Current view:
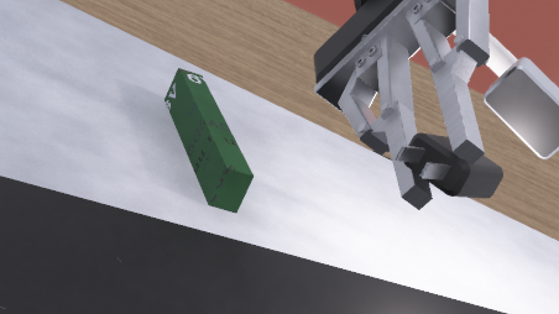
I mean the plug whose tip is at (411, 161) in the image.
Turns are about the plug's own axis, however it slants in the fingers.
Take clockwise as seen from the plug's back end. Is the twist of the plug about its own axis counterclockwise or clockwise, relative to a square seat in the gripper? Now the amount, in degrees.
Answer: 20° clockwise
